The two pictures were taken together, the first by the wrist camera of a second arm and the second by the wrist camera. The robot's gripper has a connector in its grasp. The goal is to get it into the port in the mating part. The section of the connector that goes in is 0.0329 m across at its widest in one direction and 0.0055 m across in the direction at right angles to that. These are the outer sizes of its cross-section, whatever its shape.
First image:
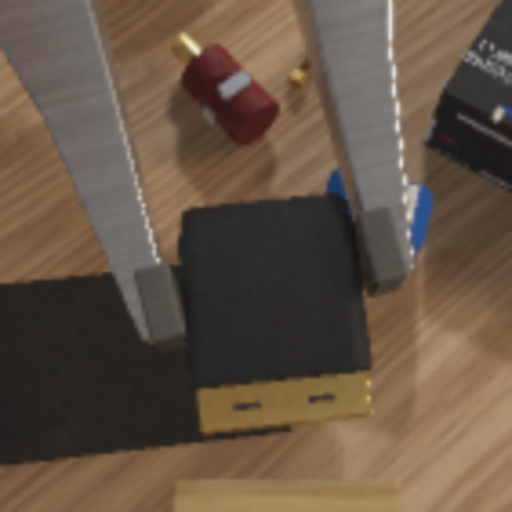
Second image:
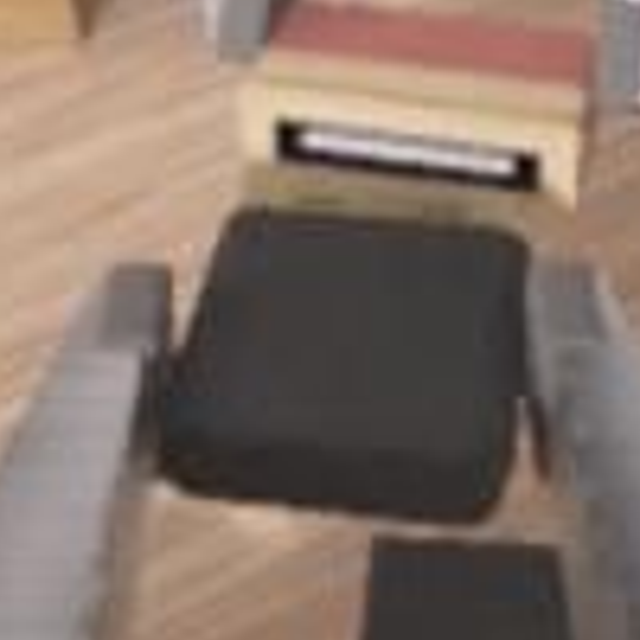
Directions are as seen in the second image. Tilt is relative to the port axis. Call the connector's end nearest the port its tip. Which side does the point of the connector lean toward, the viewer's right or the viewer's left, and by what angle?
The viewer's left, 6°
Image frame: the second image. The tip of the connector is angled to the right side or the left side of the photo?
It is angled to the left side.
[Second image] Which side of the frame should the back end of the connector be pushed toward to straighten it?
Left
